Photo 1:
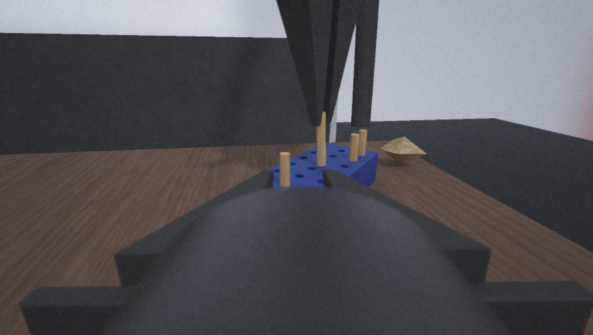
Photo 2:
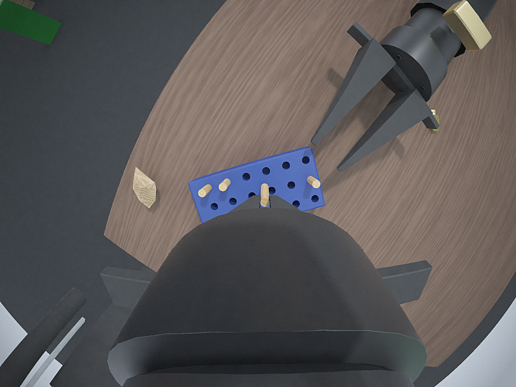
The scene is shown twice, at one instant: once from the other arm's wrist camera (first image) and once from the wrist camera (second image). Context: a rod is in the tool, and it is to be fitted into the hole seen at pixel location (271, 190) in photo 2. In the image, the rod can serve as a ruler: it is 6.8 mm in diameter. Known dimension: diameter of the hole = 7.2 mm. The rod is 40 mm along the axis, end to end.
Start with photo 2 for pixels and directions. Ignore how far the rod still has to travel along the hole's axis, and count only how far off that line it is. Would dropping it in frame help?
Yes

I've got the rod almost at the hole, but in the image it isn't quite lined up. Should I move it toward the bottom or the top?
bottom

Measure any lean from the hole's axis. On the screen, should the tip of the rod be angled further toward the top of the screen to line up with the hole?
No

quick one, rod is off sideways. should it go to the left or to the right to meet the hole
to the right

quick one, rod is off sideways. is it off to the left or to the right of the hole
to the left

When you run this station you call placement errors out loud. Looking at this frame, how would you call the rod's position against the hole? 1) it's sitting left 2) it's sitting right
1
